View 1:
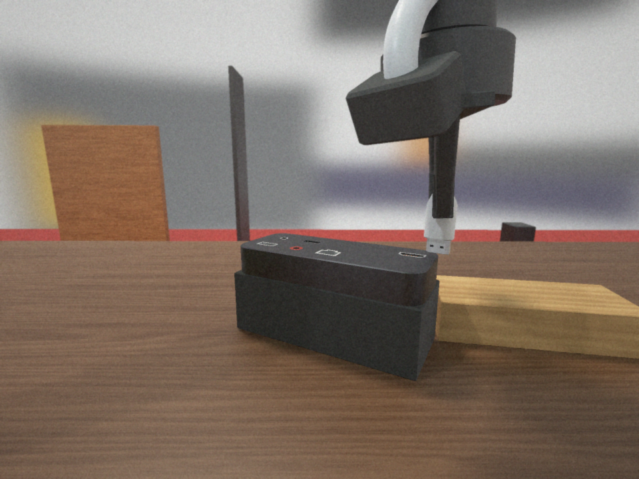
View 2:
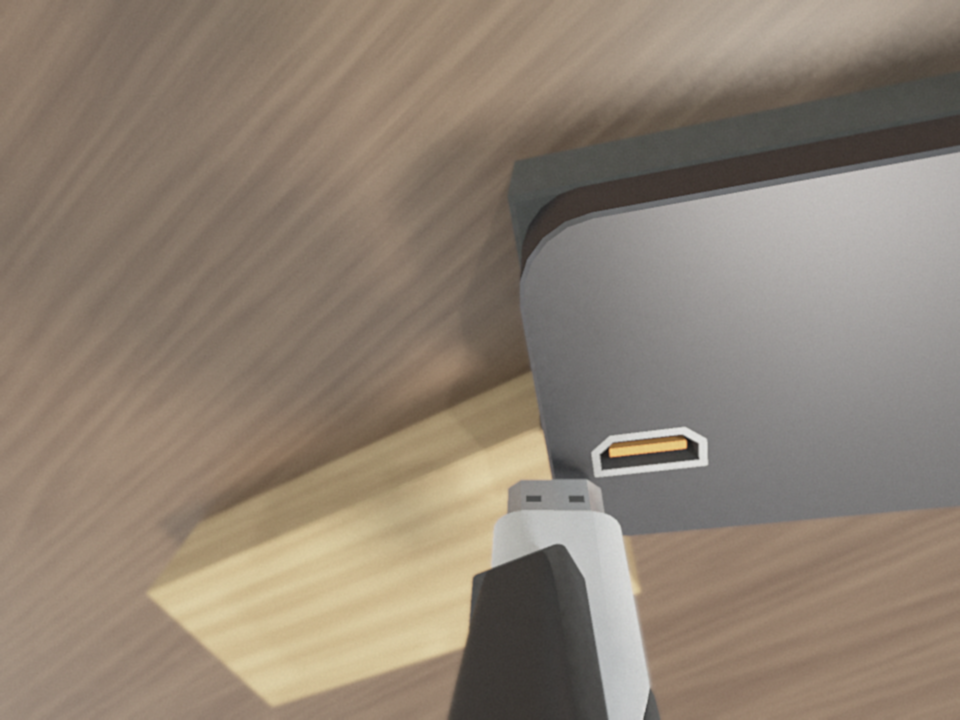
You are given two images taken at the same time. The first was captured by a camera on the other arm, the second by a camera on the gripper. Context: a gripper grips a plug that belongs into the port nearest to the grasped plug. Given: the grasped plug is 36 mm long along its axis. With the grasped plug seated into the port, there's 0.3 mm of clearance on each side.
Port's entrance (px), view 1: (411, 255)
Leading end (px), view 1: (437, 252)
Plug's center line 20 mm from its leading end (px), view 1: (440, 220)
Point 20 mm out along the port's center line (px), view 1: (413, 224)
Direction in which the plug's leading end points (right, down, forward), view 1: [-0.04, 0.99, 0.16]
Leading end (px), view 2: (553, 489)
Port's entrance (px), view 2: (648, 451)
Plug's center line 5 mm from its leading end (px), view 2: (555, 513)
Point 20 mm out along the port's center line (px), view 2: (679, 552)
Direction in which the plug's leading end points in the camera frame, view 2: [0.07, -0.52, 0.85]
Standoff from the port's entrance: 2.7 mm
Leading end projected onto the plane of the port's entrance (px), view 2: (553, 478)
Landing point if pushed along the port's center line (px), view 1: (436, 256)

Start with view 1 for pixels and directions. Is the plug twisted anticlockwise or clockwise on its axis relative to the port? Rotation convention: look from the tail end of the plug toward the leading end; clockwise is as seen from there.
Clockwise

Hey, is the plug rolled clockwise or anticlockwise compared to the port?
Clockwise

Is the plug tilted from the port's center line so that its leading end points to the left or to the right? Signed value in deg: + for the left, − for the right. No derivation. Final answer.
1

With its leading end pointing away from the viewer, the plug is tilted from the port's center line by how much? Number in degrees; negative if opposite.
-4

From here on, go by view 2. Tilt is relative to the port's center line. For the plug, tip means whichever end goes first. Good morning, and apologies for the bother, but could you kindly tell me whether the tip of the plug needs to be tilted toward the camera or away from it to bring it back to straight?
Away

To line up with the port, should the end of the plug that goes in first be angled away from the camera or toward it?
away

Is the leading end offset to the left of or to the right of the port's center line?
Left

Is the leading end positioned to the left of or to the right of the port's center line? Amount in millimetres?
Left, 14.9 mm
